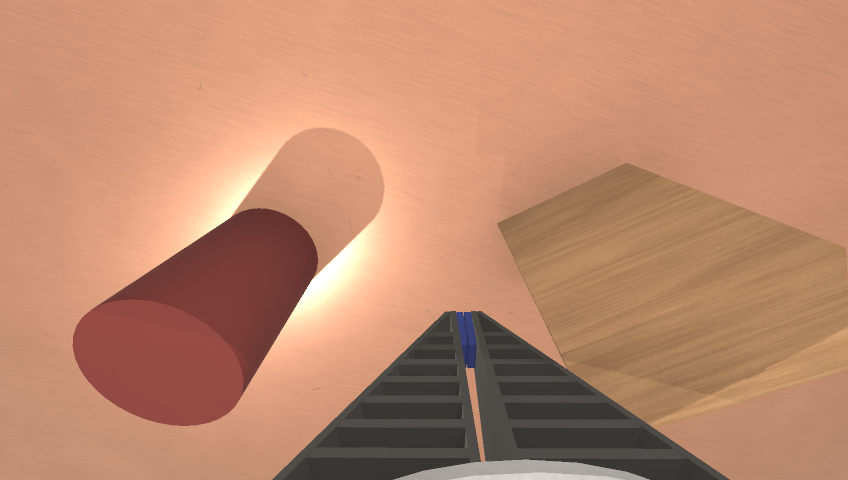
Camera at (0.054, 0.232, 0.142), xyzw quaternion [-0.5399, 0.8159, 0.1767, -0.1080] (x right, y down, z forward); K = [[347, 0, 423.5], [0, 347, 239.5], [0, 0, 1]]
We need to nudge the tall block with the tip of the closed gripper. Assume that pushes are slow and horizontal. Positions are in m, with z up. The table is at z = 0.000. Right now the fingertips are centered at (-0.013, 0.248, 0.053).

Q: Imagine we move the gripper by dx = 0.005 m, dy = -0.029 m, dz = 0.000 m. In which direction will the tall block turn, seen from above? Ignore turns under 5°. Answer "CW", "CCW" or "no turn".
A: CW

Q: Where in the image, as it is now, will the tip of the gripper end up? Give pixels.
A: (547, 279)
